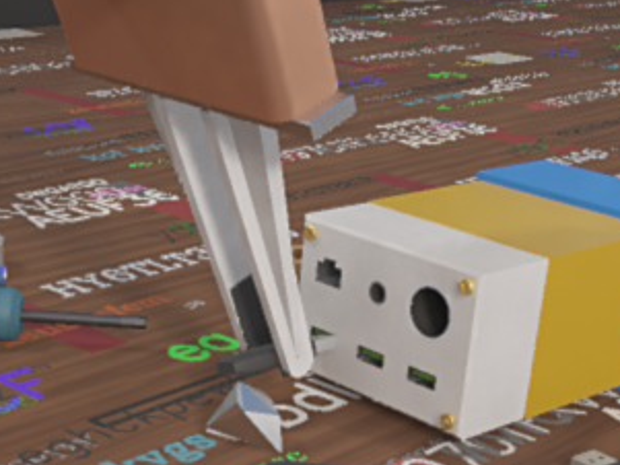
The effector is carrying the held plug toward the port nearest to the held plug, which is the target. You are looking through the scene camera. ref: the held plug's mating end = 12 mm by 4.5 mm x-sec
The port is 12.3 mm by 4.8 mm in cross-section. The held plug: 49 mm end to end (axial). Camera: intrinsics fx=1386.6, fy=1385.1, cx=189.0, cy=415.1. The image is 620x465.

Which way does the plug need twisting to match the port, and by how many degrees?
Clockwise, 18°
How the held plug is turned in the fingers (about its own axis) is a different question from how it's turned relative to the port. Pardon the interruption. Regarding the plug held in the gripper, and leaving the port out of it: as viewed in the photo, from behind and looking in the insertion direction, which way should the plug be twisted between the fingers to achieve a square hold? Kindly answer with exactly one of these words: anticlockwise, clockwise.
clockwise
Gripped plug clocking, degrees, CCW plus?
+18°
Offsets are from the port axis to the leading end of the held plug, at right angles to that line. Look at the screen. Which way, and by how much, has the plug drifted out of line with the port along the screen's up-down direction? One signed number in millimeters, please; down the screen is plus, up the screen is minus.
+1.9 mm
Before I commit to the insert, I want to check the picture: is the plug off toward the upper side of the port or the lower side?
It's off toward the lower side in the picture.
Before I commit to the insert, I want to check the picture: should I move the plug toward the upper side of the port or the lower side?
Move it toward the upper side in the picture.
